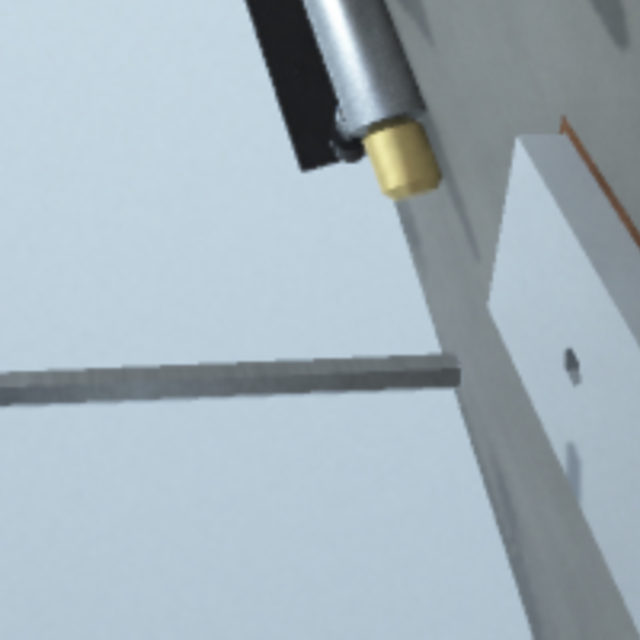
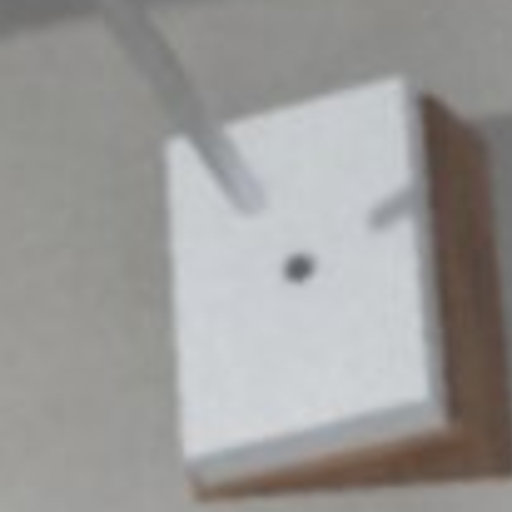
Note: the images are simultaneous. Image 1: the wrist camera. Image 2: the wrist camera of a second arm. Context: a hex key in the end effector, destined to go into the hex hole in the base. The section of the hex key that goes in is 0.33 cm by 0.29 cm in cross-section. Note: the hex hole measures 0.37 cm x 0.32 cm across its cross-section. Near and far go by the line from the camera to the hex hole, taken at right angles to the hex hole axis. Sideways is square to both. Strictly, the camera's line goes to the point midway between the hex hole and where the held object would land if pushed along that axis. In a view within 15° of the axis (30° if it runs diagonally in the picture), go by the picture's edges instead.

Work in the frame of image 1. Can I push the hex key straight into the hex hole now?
Yes. It's lined up and straight, so guide it straight in.
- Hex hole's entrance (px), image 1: [572, 366]
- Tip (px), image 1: [457, 371]
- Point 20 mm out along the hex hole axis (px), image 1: [370, 375]
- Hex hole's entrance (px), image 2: [299, 267]
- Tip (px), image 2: [254, 203]
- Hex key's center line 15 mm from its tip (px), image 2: [189, 110]
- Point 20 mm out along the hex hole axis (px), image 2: [217, 150]
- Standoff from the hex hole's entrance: 11 mm
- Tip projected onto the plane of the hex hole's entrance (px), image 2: [299, 268]
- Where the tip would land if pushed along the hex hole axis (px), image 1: [571, 366]
